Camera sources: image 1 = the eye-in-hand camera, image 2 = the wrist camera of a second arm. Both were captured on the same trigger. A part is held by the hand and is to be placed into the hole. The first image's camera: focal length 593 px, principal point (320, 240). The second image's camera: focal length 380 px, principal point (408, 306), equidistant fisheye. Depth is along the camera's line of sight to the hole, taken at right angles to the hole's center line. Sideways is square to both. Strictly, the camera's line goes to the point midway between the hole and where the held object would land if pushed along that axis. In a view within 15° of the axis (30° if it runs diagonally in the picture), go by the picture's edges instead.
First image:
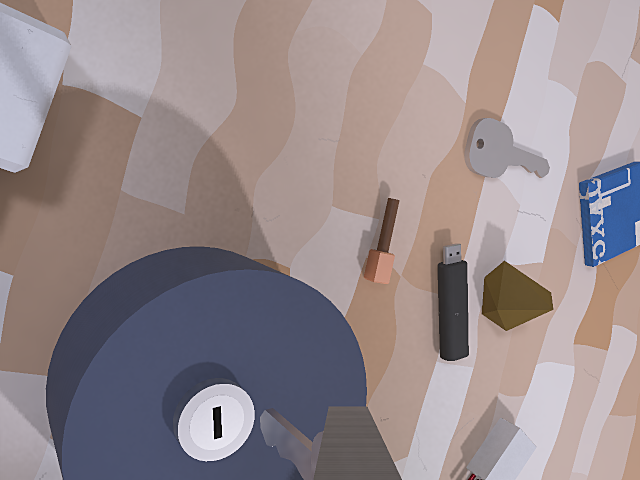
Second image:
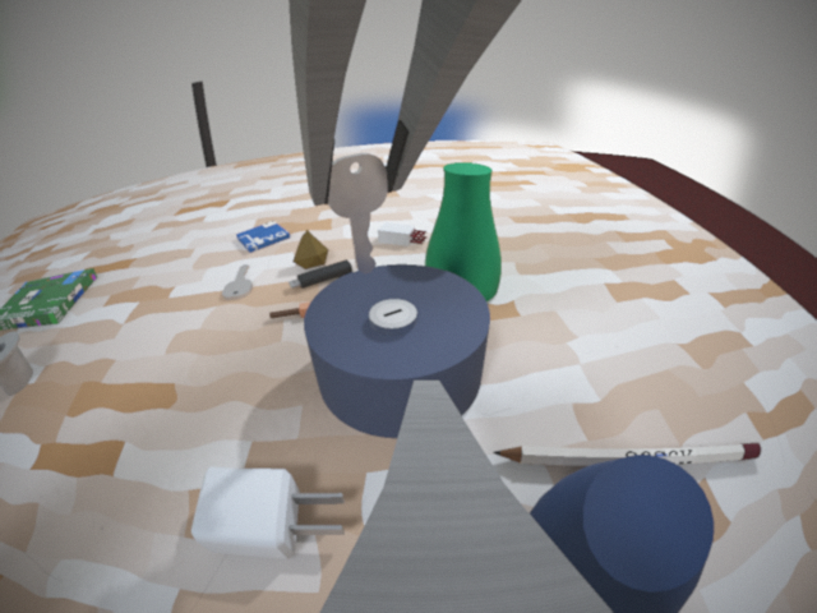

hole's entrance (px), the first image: (217, 422)
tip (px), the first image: (264, 421)
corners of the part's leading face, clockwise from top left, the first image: (260, 417), (267, 415), (268, 425), (260, 427)
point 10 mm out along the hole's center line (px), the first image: (232, 440)
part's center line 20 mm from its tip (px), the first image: (306, 461)
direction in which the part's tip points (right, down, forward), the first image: [-0.48, -0.11, 0.87]
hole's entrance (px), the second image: (392, 312)
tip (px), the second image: (367, 272)
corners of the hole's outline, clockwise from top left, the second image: (382, 314), (400, 308), (403, 311), (385, 317)
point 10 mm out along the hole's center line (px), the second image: (391, 293)
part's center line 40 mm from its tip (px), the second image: (355, 173)
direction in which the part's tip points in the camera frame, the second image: [0.05, 0.79, 0.61]
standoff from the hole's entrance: 20.5 mm
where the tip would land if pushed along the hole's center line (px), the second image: (371, 314)
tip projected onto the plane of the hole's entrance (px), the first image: (230, 387)
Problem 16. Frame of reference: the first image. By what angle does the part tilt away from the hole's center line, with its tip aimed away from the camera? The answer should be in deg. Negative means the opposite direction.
2
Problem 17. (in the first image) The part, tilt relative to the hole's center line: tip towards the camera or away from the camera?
away
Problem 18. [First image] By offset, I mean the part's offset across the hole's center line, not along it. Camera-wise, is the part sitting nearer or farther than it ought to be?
nearer
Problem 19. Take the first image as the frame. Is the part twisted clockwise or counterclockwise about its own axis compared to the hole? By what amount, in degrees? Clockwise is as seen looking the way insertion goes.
0°
